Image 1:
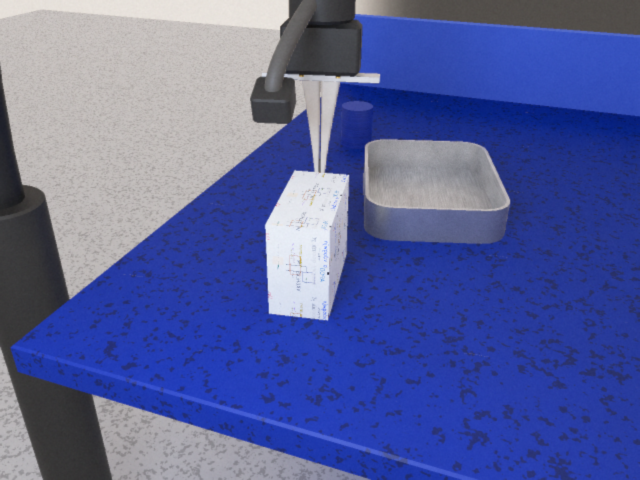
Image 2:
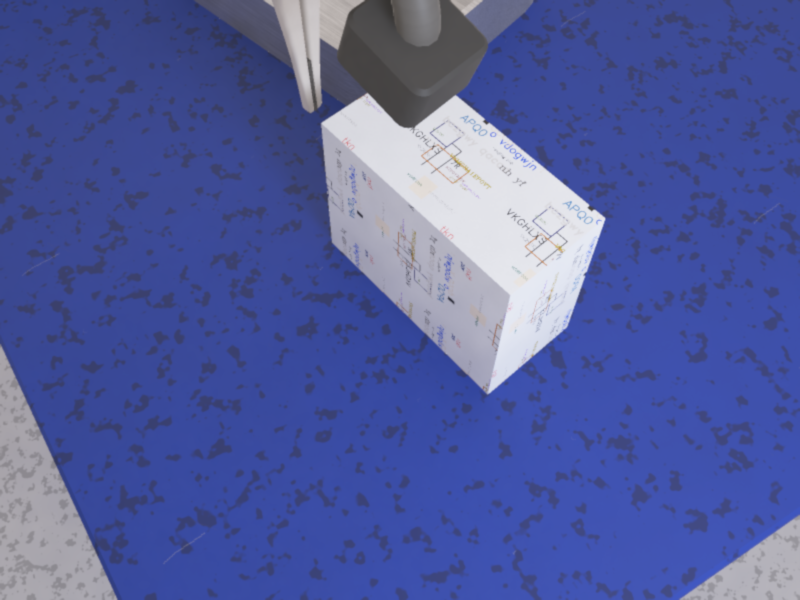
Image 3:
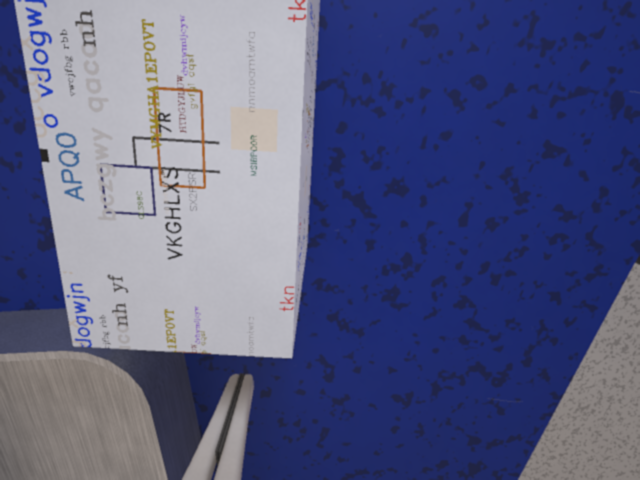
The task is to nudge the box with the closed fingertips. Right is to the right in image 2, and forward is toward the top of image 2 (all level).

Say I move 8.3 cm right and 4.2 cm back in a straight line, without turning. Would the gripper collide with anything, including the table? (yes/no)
yes
